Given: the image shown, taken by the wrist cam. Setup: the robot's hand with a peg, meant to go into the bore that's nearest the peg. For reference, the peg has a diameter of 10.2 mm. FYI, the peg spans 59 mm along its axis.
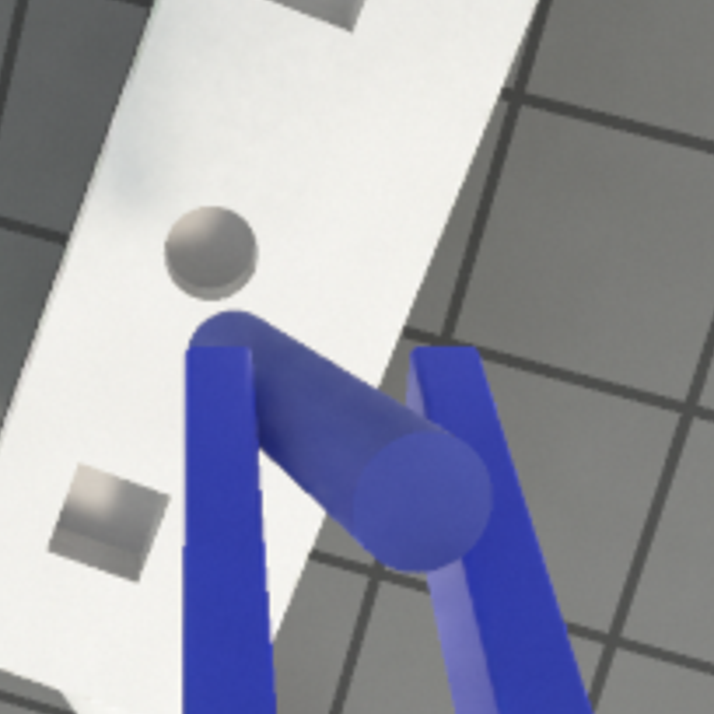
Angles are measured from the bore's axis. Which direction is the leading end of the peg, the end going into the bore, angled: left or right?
left

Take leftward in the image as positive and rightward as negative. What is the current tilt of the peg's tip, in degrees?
11°

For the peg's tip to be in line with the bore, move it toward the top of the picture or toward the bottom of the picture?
Up

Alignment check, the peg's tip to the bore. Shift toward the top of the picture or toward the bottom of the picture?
Up

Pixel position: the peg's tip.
(233, 357)

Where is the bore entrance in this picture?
(211, 253)

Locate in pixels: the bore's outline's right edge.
(258, 253)

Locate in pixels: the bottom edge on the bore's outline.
(211, 300)

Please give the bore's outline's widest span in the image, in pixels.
95

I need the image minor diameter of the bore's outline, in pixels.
94

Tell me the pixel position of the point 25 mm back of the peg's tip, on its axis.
(295, 405)

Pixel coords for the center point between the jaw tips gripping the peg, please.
(328, 405)

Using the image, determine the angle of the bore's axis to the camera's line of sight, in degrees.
7

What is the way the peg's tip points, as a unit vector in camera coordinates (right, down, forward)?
[-0.20, -0.22, 0.95]

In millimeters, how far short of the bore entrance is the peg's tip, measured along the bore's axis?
Can't tell exactly from nearly end-on: roughly 28 to 48 mm. A look from the side would settle it.

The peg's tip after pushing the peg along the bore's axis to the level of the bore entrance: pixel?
(226, 314)

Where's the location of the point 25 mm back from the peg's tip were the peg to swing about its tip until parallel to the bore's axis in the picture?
(240, 408)
